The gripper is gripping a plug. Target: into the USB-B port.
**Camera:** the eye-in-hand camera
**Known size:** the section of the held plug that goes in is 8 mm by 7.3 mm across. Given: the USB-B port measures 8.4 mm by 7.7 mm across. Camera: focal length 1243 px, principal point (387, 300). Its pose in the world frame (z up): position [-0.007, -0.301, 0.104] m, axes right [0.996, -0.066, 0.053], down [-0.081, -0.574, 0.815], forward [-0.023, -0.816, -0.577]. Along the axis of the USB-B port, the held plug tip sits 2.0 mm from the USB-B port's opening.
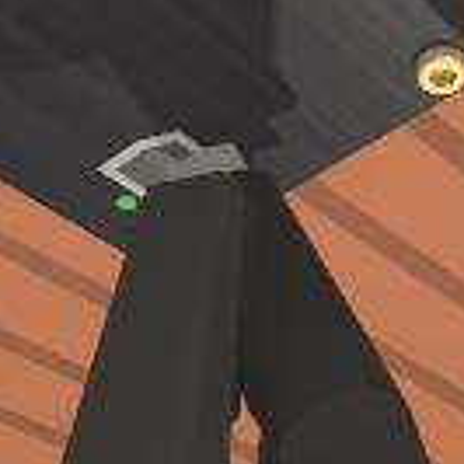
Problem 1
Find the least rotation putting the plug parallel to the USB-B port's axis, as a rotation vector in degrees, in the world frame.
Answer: [18, -19, 0]
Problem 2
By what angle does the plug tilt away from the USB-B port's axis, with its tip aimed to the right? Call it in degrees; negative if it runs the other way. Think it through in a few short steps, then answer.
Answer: Tip at (213, 181)
30 mm back along its center line: (298, 346)
If it were straight, that would be at (203, 443)
The difference has a component of 85.3 px to the right
At about 11.88 px/mm, that's 85.3 / 11.88 = 7.2 mm
Its tail end leans asin(7.2 / 30) = 14° that way, so its tip points to the left
Answer: -14
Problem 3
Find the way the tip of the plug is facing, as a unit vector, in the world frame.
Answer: [-0.32, -0.31, -0.90]
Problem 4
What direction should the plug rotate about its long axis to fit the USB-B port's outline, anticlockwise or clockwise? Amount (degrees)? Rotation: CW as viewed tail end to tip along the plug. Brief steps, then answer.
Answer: Across its tip, its midline runs from (182, 199) to (244, 162)
Matched to the USB-B port, that would run from (189, 207) to (237, 154)
So it's rolled about 19° clockwise
Answer: Anticlockwise, 19 degrees
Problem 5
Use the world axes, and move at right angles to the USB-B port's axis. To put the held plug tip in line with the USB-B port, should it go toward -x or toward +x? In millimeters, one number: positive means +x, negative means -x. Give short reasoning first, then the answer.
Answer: Move to the right ≈ -4.3 mm, along [0.97, -0.22, 0.00]
Move further from the camera ≈ 1.4 mm, along [-0.22, -0.97, 0.00]
x: -4.3 × 0.97 + 1.4 × -0.22 = -4.5 mm
Answer: -4.5
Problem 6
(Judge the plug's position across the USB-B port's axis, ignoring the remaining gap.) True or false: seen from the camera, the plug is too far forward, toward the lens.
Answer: True
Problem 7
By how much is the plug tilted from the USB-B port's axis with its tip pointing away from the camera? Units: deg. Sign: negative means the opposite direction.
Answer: 23
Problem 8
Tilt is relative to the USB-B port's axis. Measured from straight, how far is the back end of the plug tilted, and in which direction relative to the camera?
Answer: 23°, toward the camera
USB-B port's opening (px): (171, 172)
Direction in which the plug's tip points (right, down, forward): [-0.34, -0.53, 0.78]
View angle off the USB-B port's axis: 49 degrees
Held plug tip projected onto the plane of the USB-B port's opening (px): (214, 166)
